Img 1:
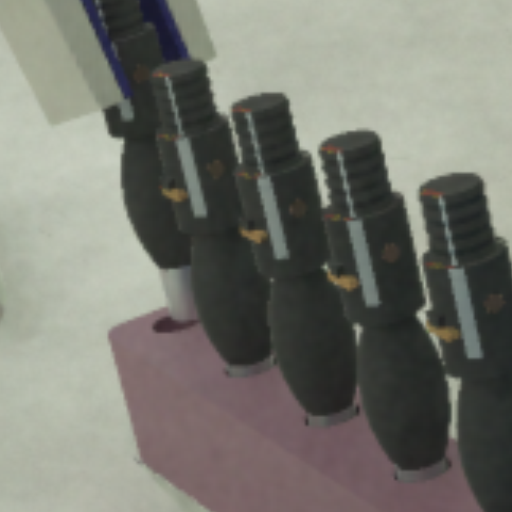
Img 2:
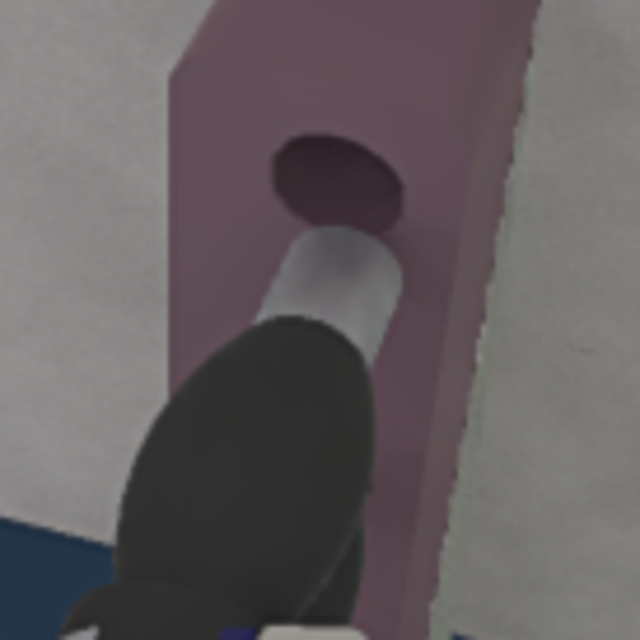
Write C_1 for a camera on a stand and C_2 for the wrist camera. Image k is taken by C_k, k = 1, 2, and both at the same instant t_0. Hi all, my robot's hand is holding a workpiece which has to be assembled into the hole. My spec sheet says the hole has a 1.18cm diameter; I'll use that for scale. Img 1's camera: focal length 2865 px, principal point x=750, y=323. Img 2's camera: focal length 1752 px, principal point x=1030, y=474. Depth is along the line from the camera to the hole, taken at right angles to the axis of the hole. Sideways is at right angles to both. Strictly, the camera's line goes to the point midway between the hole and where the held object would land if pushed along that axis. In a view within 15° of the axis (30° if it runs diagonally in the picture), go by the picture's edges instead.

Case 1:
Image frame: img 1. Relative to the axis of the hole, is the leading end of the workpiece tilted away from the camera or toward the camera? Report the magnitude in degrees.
2° toward

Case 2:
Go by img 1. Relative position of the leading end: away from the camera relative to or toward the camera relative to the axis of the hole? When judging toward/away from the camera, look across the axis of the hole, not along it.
Toward

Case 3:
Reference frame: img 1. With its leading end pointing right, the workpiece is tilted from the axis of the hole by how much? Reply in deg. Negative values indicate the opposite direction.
1
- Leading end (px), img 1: x=193, y=312
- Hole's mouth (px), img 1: x=177, y=321
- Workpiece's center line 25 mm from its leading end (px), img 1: x=166, y=211
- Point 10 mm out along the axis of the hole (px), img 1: x=167, y=282
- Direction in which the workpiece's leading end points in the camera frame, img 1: [0.18, 0.92, 0.36]
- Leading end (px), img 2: x=347, y=268
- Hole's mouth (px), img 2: x=338, y=189
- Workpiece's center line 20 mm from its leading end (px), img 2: x=282, y=415
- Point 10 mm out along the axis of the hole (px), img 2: x=305, y=260
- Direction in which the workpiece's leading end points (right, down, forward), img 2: [0.00, -0.71, 0.71]
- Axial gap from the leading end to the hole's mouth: 3 mm
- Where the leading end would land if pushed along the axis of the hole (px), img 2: x=356, y=246
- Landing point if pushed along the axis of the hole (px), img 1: x=196, y=325
